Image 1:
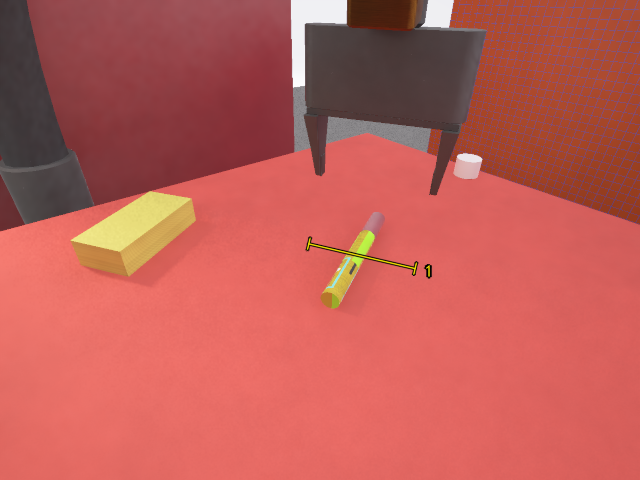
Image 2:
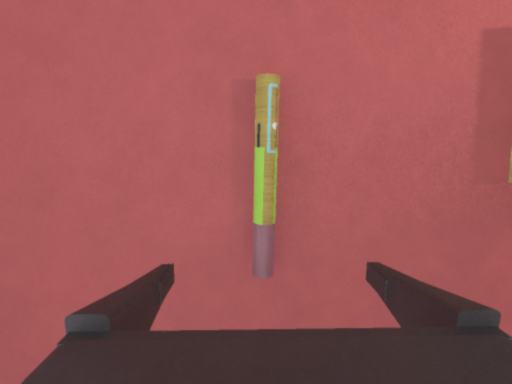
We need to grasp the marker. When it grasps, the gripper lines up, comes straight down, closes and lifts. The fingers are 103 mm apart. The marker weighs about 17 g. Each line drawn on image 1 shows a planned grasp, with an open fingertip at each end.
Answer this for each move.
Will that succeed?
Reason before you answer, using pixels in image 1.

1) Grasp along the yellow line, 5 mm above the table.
Open fingertips: (308, 243) and (415, 268)
Way in: clear.
The fingers overlap it by 11 mm from their tips.
Width at the pads: 15 mm
Once gripped, the pads press on it head-on.
Weight: about 17 g
Center of mass: (357, 252), 1 mm horizontally from the middle of where it's gripped
The pads can hold that.
Answer: Yes
